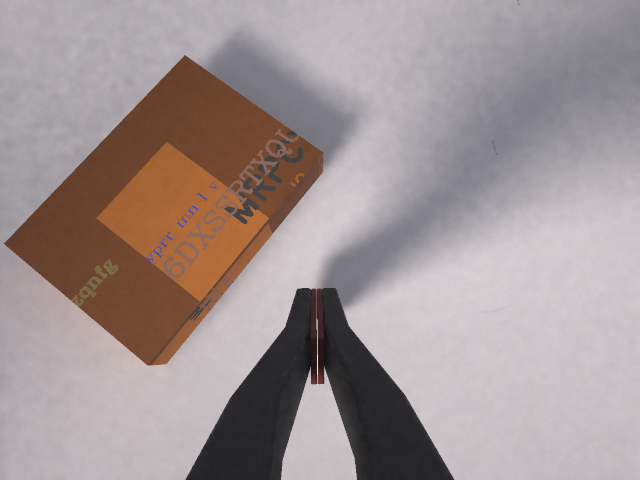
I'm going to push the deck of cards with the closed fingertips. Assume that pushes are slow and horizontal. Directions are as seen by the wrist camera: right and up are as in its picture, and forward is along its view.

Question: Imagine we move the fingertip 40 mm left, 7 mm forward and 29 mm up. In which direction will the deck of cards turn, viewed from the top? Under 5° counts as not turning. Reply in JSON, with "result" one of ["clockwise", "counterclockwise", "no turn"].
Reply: {"result": "no turn"}
